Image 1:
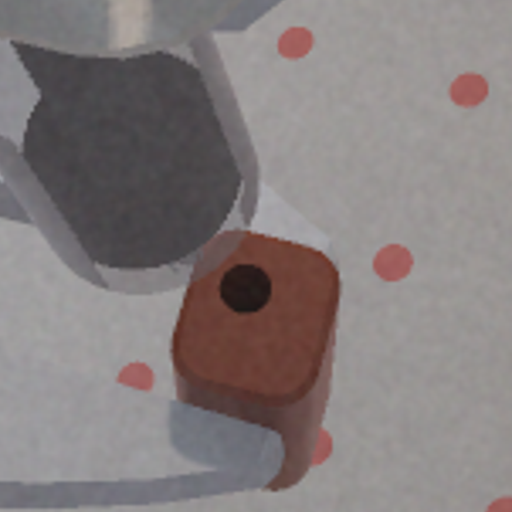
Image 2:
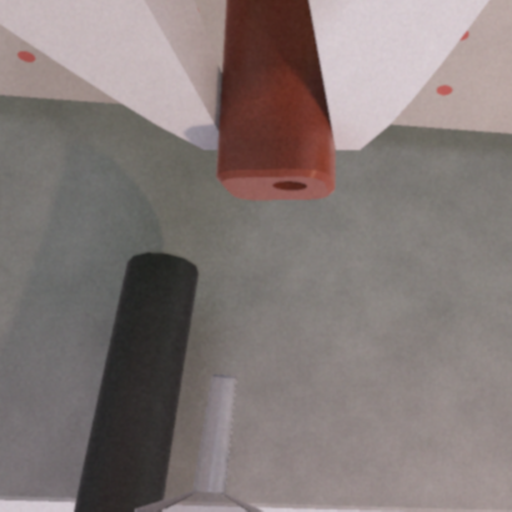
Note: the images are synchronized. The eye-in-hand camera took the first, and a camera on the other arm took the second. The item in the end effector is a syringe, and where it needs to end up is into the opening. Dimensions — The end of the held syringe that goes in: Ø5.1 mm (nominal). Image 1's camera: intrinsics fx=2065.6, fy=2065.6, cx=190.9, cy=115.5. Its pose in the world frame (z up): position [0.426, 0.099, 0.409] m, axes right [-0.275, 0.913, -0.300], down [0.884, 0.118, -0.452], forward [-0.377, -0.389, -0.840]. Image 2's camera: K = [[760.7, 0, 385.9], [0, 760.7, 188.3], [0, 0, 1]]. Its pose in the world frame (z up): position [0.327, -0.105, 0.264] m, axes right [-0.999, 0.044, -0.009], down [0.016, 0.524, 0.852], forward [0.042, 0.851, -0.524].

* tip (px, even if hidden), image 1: (183, 255)
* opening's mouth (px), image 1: (245, 288)
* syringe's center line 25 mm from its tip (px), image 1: (138, 169)
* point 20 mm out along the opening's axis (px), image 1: (244, 229)
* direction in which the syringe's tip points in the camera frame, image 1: [0.16, 0.38, 0.91]
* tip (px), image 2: (224, 376)
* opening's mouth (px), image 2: (289, 186)
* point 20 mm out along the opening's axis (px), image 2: (286, 296)
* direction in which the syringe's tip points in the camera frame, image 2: [0.06, -0.93, 0.37]
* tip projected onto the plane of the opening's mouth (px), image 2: (234, 181)
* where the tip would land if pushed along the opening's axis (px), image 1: (193, 352)

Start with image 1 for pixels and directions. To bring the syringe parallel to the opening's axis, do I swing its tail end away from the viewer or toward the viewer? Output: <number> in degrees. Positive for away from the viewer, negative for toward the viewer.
1

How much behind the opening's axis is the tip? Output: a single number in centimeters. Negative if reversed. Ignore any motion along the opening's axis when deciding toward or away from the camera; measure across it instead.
-0.75

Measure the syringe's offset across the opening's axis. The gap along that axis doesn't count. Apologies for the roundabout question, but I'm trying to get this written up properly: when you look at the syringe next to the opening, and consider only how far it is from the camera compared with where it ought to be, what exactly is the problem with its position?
It's too close to the camera

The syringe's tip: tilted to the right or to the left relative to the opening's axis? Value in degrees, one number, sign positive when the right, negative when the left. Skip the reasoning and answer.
7

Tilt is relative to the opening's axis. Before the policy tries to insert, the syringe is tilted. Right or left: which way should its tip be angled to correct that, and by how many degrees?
Left, 7 degrees

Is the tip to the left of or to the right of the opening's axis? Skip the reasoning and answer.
left

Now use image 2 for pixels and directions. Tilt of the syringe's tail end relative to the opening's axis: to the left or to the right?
left
